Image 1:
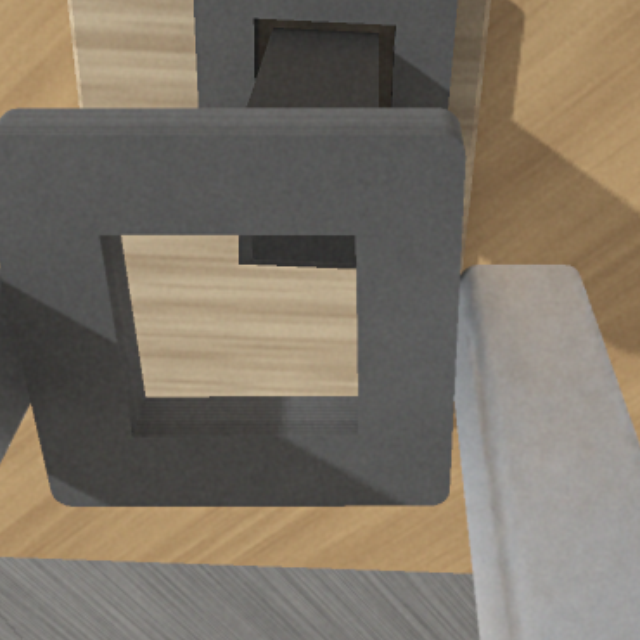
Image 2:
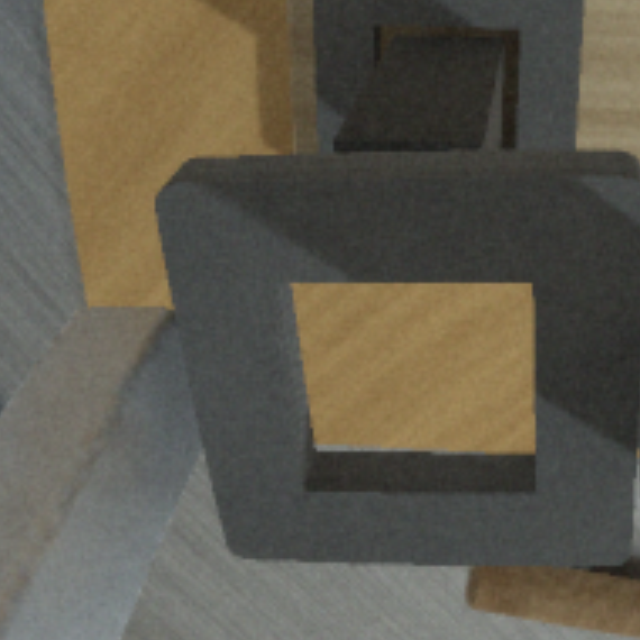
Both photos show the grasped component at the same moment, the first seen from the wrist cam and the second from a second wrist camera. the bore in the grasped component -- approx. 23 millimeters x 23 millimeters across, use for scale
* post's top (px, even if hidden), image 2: (406, 216)
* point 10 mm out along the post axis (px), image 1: (299, 251)
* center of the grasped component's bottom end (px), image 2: (417, 356)

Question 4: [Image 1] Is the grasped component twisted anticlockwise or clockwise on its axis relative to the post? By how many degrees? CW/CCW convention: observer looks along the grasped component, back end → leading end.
anticlockwise, 3°

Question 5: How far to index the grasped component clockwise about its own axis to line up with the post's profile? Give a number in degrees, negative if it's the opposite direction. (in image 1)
3
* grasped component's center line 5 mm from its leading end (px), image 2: (410, 384)
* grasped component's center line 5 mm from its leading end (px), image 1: (239, 332)
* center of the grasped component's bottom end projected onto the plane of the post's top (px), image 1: (270, 194)
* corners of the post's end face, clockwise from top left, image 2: (347, 161), (464, 165), (463, 270), (352, 266)

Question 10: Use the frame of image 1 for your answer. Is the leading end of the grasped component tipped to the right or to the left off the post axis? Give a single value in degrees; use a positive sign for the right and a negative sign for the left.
0
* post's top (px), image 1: (305, 213)
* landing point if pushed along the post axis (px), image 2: (443, 237)

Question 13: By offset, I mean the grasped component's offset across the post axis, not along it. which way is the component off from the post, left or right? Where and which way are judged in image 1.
left

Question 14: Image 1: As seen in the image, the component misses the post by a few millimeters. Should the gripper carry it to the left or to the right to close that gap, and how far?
To the right, 4.7 mm
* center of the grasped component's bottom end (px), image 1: (245, 305)
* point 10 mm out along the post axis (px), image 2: (394, 254)
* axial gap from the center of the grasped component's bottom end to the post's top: 26.8 mm
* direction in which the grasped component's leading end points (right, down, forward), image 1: [0.00, -0.52, 0.86]
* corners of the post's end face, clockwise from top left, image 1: (250, 161), (361, 166), (357, 263), (252, 258)

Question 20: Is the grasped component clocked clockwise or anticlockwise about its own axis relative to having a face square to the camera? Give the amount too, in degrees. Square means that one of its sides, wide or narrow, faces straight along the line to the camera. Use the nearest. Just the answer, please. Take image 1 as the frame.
anticlockwise, 14°

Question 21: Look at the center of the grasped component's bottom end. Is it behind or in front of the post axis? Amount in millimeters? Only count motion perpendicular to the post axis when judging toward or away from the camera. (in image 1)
in front, 1.8 mm

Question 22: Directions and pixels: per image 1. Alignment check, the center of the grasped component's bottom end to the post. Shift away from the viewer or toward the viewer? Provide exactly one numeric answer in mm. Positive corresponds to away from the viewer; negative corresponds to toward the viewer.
1.8
